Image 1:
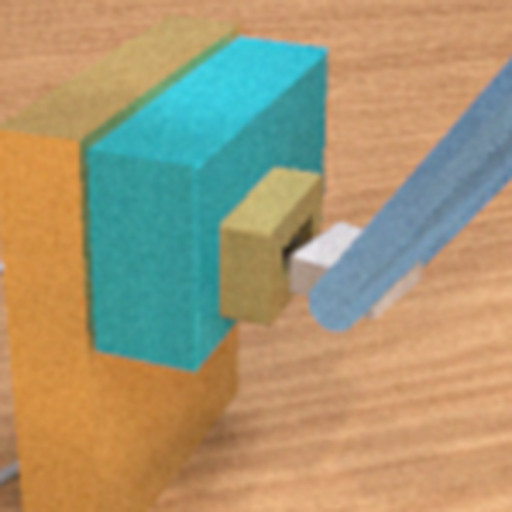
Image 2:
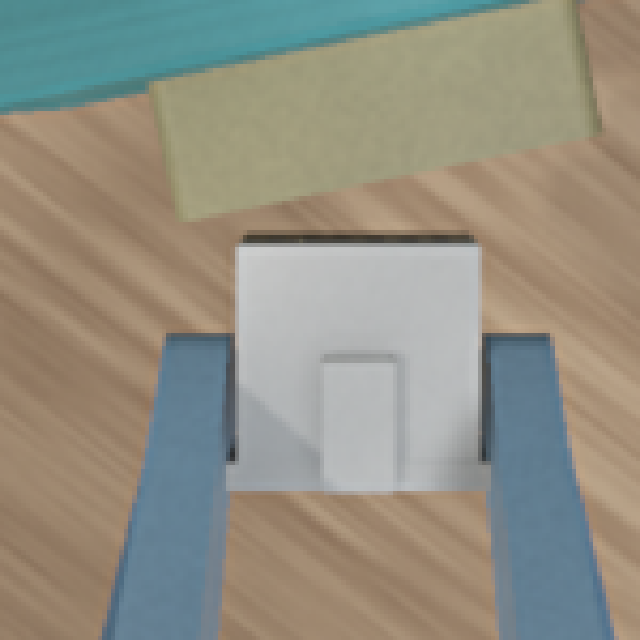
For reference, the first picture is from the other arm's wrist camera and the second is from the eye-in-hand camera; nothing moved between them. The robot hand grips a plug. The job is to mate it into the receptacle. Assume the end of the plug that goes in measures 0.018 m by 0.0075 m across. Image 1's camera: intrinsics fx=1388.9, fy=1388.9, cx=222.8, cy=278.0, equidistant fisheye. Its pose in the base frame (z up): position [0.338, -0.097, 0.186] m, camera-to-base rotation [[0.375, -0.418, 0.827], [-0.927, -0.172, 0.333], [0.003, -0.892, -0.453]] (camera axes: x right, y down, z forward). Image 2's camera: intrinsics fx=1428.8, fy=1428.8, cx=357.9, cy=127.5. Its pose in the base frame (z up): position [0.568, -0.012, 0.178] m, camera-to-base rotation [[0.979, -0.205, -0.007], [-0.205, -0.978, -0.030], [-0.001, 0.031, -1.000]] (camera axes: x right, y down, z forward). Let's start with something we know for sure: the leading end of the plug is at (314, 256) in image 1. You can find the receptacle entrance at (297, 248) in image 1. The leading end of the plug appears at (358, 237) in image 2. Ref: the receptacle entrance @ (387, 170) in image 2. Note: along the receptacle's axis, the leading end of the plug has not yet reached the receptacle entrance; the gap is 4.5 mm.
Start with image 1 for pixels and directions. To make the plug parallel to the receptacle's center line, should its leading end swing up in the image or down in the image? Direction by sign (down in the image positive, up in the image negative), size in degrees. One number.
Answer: 6
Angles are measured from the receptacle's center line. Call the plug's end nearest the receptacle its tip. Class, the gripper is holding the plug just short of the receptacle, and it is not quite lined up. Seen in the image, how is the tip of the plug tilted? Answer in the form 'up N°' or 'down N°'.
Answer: up 6°
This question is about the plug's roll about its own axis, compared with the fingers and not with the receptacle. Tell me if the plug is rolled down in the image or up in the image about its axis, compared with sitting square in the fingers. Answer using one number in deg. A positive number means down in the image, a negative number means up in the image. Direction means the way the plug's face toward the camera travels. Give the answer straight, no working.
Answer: 0
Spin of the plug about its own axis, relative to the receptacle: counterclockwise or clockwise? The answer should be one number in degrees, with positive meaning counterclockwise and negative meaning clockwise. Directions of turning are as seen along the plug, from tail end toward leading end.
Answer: 0
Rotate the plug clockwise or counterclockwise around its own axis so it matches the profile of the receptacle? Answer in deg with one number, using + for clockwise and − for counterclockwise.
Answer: 0
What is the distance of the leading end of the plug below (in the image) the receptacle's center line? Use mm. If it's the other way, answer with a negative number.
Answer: 1
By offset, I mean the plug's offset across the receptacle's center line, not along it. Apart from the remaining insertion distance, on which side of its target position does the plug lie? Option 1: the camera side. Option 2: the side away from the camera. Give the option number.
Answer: 1
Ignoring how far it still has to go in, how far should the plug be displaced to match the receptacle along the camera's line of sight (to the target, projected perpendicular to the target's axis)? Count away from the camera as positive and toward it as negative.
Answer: +3 mm
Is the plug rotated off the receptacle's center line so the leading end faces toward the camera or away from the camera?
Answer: away
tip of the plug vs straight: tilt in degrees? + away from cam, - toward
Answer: +10°
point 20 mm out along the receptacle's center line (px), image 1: (396, 265)
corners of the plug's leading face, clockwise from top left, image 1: (290, 255), (338, 222), (336, 256), (289, 291)
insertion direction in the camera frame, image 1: [-0.93, -0.17, 0.33]
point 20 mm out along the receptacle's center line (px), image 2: (440, 424)
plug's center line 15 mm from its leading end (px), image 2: (358, 432)
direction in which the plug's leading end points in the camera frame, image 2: [0.00, -1.00, -0.04]
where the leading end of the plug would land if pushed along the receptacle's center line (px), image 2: (346, 179)
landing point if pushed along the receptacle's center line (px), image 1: (291, 252)
